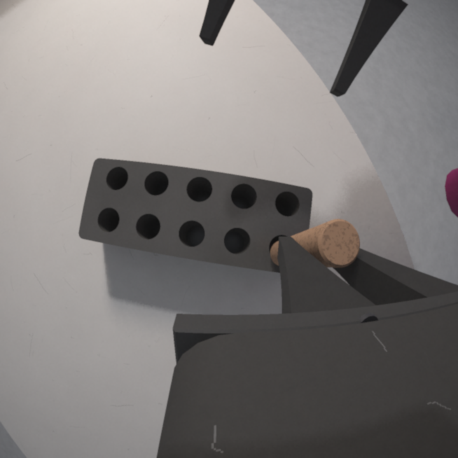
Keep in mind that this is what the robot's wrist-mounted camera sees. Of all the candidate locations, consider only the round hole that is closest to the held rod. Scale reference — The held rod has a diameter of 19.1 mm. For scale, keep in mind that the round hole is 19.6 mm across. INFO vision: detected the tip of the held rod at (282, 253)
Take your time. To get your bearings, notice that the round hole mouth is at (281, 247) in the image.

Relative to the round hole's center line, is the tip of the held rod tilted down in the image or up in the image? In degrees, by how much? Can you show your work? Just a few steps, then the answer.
Tip at (282, 253)
50 mm back along its center line: (305, 249)
If it were straight, that would be at (305, 254)
The difference has a component of 5.2 px up in the image
At about 1.84 px/mm, that's 5.2 / 1.84 = 2.8 mm
Its back end leans asin(2.8 / 50) = 3° that way, so its tip points down in the image
Answer: Down, 3°
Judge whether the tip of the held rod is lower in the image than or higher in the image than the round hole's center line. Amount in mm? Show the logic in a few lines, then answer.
Tip at (282, 253), round hole at (281, 247)
Gap along the axis ≈ 3.9 mm
Pushed straight in, it lands at (281, 253)
Its miss has a component of 5.4 px down in the image
Scale that way ≈ 1.34 px/mm
Offset = 5.4 / 1.34 = 4.0 mm
Answer: Lower, 4.0 mm
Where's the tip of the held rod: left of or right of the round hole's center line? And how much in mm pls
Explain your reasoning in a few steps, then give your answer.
Tip at (282, 253), round hole at (281, 247)
Gap along the axis ≈ 3.9 mm
Pushed straight in, it lands at (281, 253)
Its miss has a component of 0.4 px left
Scale that way ≈ 1.28 px/mm
Offset = 0.4 / 1.28 = 0.3 mm
Answer: Left, 0.3 mm
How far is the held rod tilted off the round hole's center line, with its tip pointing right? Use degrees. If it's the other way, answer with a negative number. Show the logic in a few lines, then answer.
Tip at (282, 253)
50 mm back along its center line: (305, 249)
If it were straight, that would be at (305, 254)
The difference has a component of 0.1 px right
At about 1.71 px/mm, that's 0.1 / 1.71 = 0.1 mm
Its back end leans asin(0.1 / 50) = 0° that way
Answer: 0
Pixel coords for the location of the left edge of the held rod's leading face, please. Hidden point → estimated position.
(271, 253)
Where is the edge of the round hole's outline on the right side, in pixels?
(294, 247)
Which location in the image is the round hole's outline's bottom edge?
(281, 260)
